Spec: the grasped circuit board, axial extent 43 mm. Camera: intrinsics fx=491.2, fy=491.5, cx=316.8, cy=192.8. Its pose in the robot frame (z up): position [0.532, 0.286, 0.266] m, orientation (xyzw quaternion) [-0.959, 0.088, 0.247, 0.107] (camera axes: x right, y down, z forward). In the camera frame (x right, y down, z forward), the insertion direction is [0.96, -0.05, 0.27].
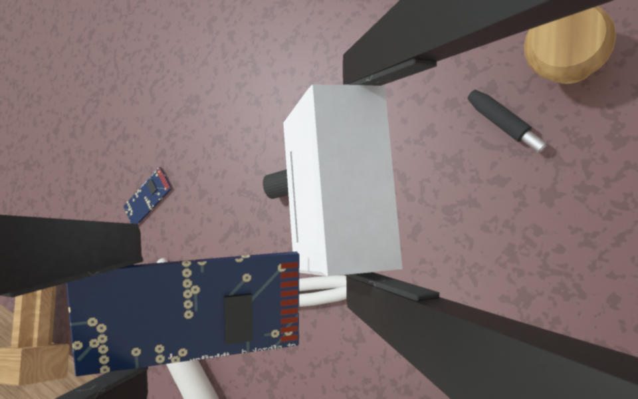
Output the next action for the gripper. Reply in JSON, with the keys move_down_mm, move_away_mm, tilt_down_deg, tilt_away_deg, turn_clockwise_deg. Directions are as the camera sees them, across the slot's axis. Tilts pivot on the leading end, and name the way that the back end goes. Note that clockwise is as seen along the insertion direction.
{"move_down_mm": -22.1, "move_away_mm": 6.5, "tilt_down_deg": 0, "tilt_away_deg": 1, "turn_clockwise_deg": -19}
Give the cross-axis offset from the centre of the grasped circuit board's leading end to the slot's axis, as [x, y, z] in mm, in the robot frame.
[-2.1, 22.9, -2.1]
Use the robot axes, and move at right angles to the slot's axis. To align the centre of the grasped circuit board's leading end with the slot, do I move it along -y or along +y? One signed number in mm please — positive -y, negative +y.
-22.9
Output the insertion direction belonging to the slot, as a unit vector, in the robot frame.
[0.72, 0.00, -0.69]
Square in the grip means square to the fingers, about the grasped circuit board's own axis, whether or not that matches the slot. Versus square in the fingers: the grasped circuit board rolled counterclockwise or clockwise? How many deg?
clockwise, 8°
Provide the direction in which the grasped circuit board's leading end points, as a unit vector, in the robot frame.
[0.70, 0.01, -0.71]
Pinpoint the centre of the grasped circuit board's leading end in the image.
(298, 298)
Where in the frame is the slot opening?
(294, 196)
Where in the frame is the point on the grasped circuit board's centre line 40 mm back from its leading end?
(89, 322)
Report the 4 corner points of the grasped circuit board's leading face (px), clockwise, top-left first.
(297, 251), (299, 253), (299, 345), (297, 341)
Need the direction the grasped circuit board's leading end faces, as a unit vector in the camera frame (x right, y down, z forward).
[0.96, -0.05, 0.29]
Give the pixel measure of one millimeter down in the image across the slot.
4.4
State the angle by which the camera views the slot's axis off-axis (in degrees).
77°
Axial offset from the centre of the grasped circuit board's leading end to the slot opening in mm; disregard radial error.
2.1 mm
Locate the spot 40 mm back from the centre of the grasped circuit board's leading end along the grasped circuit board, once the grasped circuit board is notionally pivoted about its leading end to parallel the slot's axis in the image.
(90, 321)
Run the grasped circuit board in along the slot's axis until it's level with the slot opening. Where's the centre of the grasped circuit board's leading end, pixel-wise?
(308, 297)
